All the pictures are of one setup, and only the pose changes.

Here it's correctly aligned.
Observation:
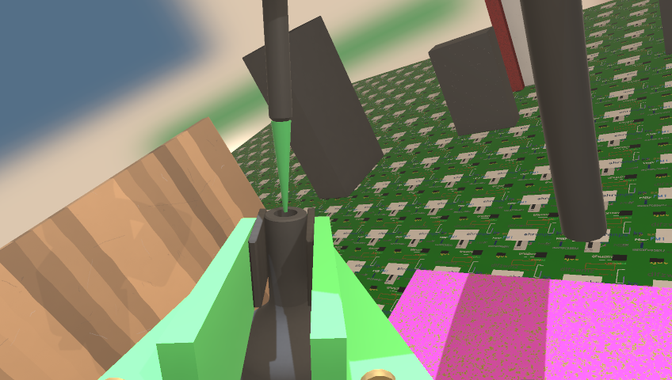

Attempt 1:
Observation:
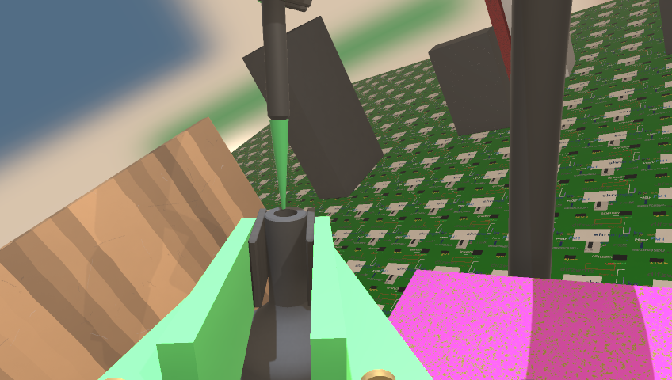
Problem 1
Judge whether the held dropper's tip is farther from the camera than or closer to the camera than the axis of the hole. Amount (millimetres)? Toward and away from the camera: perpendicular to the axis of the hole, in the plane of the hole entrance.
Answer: farther, 3 mm

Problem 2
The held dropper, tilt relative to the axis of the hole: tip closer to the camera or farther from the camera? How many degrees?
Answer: closer, 5.4 degrees
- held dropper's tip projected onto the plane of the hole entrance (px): [283, 209]
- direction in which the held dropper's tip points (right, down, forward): [0.03, 0.98, 0.19]

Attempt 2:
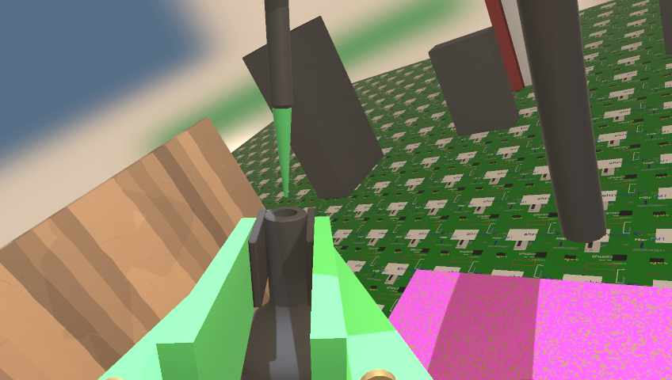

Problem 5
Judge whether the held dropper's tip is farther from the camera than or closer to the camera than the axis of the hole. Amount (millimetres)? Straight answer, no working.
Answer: farther, 5 mm

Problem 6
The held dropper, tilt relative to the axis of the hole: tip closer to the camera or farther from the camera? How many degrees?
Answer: 0.0 degrees
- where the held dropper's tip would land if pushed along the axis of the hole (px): [286, 207]
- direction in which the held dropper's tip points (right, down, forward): [0.02, 0.96, 0.28]
